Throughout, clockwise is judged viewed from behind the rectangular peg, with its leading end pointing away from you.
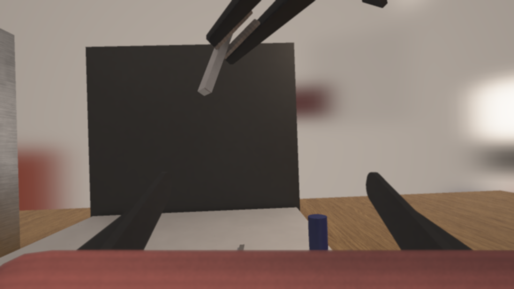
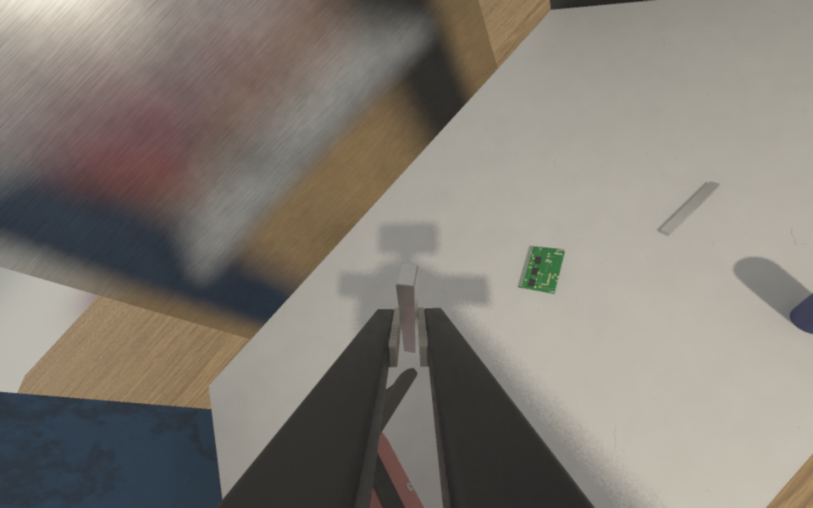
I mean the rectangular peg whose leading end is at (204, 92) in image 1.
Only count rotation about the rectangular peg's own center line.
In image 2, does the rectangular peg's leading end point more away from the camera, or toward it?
away
